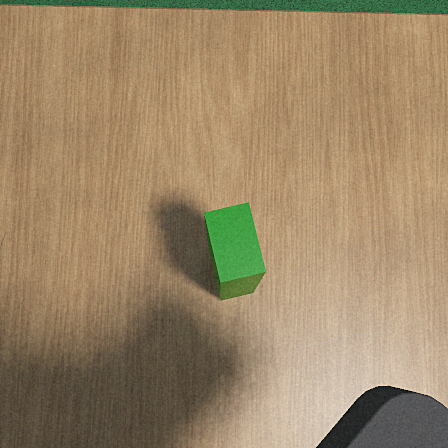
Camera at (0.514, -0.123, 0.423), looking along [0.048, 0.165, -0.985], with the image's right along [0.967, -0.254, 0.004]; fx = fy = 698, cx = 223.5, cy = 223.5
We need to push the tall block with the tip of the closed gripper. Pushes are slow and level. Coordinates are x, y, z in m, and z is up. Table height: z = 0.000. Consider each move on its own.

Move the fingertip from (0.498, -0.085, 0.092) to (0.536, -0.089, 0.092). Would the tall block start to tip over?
Yes.

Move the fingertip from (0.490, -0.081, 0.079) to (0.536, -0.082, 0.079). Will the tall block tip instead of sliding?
Yes
